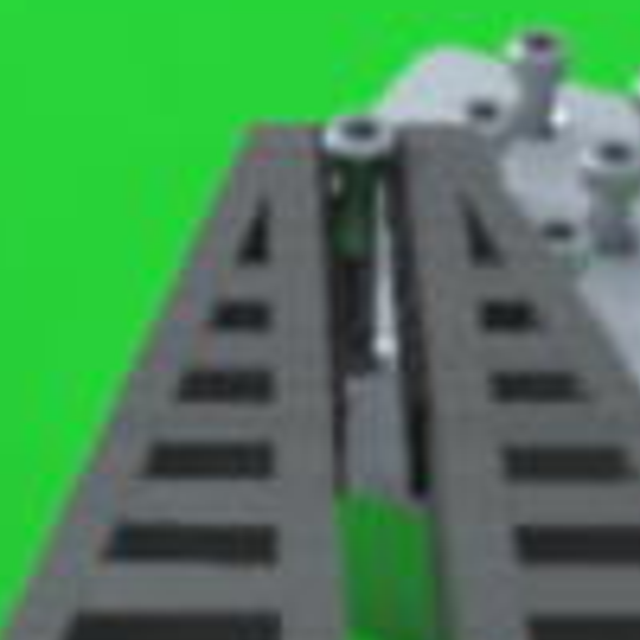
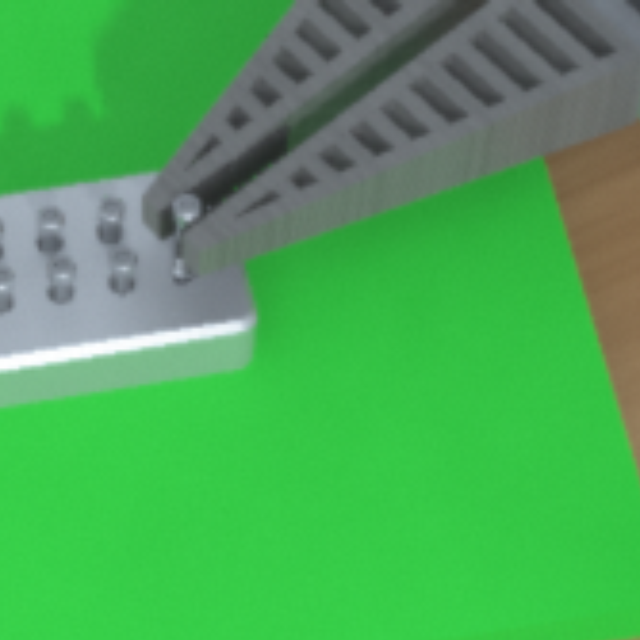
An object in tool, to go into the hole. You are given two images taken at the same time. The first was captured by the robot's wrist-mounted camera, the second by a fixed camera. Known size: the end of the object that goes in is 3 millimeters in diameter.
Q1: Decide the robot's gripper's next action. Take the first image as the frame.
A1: It's lined up and straight, so guide it straight in.
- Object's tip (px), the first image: (355, 350)
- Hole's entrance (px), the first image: (355, 352)
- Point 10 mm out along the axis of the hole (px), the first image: (358, 234)
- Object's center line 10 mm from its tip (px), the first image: (358, 233)
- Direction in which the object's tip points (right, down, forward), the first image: [0.02, 0.87, 0.49]
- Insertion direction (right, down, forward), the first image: [0.02, 0.88, 0.48]
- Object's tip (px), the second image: (182, 272)
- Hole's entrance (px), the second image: (182, 272)
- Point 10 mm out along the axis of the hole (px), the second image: (184, 236)
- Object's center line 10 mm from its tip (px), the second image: (185, 236)
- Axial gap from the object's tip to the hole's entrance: 0.2 mm
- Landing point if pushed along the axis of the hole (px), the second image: (182, 272)
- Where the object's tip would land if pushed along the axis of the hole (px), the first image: (355, 352)
